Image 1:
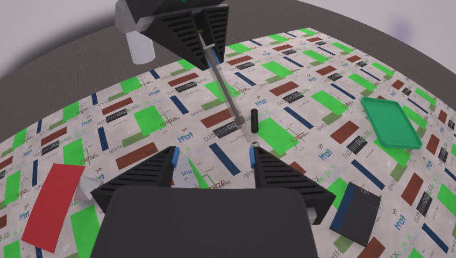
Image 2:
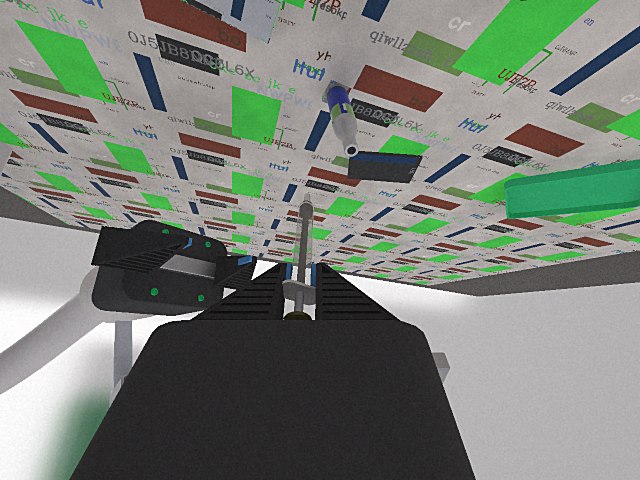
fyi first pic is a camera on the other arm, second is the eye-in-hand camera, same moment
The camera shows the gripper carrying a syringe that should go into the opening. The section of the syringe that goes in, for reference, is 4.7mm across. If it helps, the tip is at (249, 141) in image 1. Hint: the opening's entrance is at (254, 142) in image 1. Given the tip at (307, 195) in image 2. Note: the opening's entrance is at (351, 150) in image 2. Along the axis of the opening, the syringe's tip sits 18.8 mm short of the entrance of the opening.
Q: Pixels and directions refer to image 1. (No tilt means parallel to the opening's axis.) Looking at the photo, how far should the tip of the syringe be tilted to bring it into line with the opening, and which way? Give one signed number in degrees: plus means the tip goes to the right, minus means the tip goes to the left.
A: -12°
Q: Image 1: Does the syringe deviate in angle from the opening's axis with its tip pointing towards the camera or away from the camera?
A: Towards
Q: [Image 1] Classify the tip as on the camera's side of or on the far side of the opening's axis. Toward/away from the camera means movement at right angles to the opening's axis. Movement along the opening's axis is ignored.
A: Camera's side
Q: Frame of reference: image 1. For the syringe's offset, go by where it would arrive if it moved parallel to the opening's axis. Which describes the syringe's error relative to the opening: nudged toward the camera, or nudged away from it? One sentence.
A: It's nudged toward the camera.
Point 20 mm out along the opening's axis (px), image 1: (250, 125)
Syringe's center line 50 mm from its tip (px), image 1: (224, 89)
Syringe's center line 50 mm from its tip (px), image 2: (304, 239)
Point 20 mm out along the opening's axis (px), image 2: (356, 168)
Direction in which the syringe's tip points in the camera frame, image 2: [0.00, -0.58, 0.81]
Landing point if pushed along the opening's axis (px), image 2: (306, 178)
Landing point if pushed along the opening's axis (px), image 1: (253, 160)
